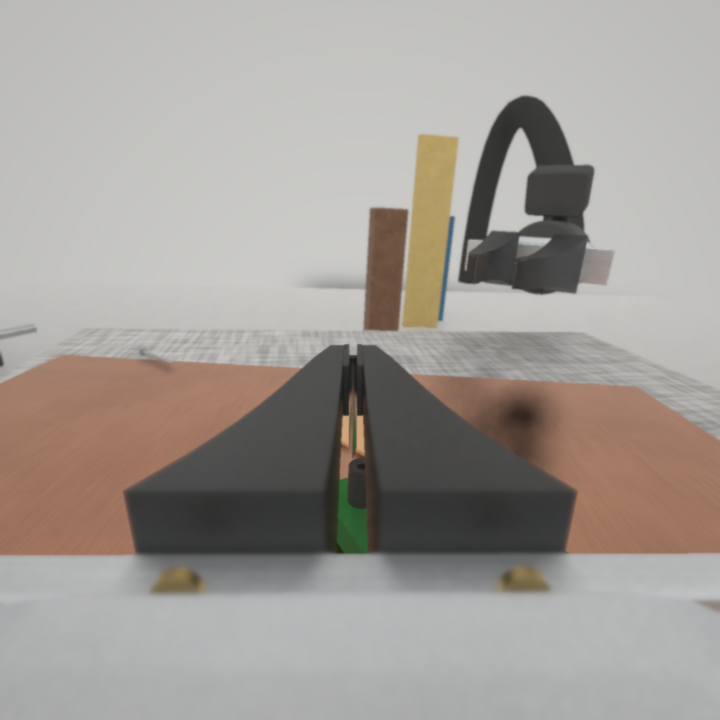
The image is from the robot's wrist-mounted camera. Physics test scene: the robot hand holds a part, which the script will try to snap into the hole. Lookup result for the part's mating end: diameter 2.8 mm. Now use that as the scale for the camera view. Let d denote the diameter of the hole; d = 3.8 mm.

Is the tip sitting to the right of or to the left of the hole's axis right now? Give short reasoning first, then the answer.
Tip at (352, 458), hole at (362, 465)
Gap along the axis ≈ 2.2 mm
Pushed straight in, it lands at (352, 463)
Its miss has a component of 10.4 px to the left
Scale that way ≈ 2.83 px/mm
Offset = 10.4 / 2.83 = 3.7 mm
Answer: Left
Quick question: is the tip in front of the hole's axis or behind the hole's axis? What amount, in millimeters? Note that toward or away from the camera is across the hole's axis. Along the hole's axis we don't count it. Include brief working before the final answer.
Tip at (352, 458), hole at (362, 465)
Gap along the axis ≈ 2.2 mm
Pushed straight in, it lands at (352, 463)
Its miss has a component of 1.7 px away from the viewer
Scale that way ≈ 1.62 px/mm
Offset = 1.7 / 1.62 = 1.0 mm
Answer: 1.0 mm behind
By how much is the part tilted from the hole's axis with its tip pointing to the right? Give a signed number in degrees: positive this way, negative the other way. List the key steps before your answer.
Tip at (352, 458)
30 mm back along its center line: (353, 378)
If it were straight, that would be at (356, 379)
The difference has a component of 3.6 px to the left
At about 3.04 px/mm, that's 3.6 / 3.04 = 1.2 mm
Its top leans asin(1.2 / 30) = 2° that way, so its tip points to the right
Answer: 2
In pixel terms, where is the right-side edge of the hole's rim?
(368, 466)
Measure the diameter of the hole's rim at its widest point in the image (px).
11
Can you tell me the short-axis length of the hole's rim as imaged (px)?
6
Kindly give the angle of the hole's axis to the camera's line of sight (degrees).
56
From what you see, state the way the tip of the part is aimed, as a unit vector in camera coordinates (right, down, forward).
[-0.01, 0.95, 0.31]
